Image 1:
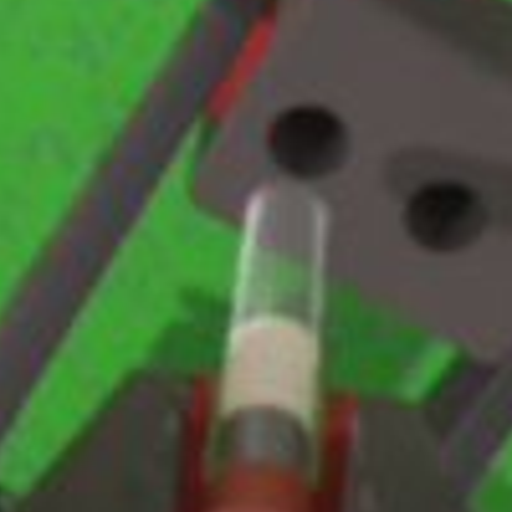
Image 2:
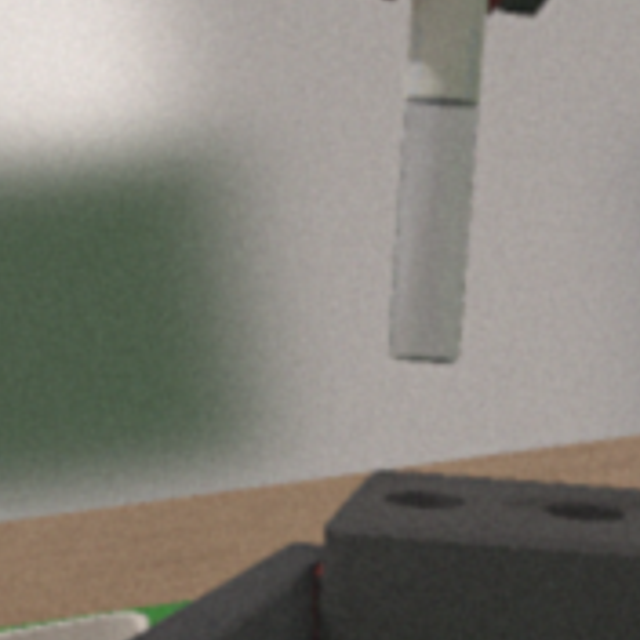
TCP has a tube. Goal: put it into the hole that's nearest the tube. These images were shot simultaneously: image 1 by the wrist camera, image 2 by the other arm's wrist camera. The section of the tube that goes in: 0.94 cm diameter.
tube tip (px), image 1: (287, 211)
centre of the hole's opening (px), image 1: (308, 142)
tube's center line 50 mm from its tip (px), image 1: (262, 449)
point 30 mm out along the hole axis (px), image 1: (294, 252)
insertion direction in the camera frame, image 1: [0.13, -0.47, 0.87]
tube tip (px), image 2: (423, 359)
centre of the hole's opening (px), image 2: (425, 500)
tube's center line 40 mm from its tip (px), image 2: (446, 40)
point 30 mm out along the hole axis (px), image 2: (438, 274)
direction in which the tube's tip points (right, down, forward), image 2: [-0.07, 0.98, 0.17]
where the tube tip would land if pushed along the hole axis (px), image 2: (415, 501)
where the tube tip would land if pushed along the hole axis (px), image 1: (296, 145)
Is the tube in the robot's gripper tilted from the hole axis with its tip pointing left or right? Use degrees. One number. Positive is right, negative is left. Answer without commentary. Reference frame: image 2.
-0.9
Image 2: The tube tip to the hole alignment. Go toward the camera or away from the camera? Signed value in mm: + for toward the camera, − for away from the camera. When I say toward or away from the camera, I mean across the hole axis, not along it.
-1.1
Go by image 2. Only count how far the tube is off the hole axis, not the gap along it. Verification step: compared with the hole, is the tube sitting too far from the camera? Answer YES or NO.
NO
